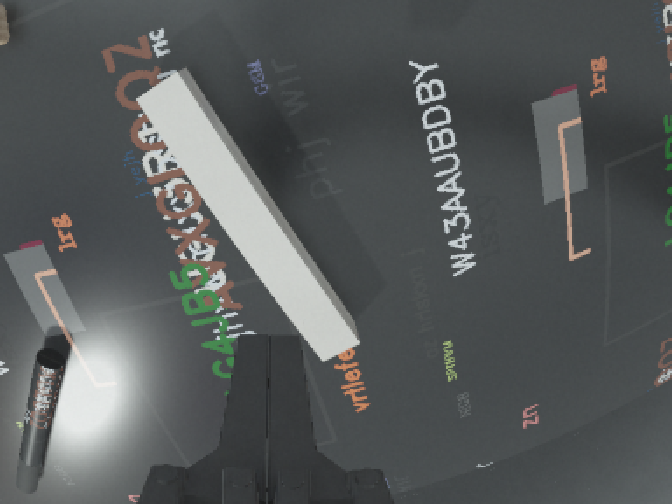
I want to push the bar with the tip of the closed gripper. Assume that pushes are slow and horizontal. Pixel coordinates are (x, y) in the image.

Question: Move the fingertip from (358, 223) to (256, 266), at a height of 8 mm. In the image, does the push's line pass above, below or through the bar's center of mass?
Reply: Below it

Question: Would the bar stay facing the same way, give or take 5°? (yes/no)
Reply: no
